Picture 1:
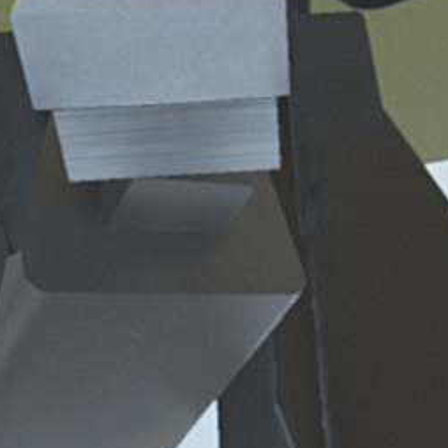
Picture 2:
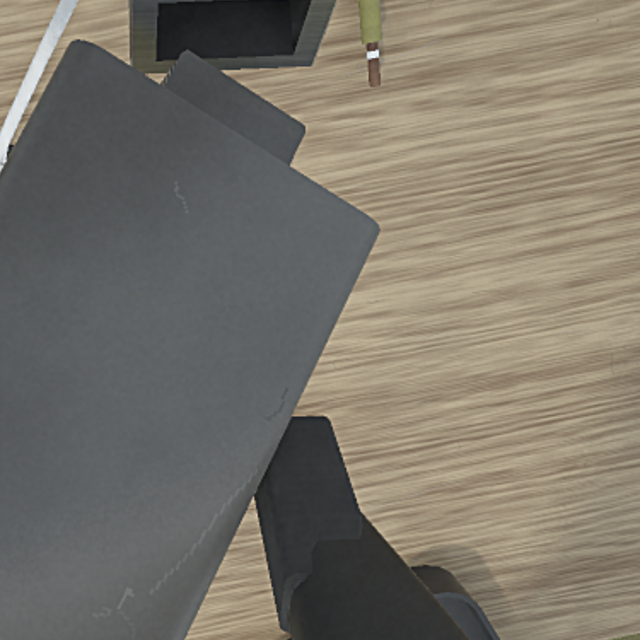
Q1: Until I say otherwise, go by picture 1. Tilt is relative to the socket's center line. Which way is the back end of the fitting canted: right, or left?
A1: It's canted left.
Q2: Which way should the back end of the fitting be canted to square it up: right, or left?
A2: It should be canted right.
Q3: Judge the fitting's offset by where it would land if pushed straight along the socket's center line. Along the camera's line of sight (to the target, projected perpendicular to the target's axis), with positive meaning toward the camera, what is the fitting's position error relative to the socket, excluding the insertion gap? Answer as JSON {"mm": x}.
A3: {"mm": -3.6}
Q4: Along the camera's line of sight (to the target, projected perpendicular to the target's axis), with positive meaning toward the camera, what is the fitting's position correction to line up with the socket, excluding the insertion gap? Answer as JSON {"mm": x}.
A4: {"mm": 3.6}
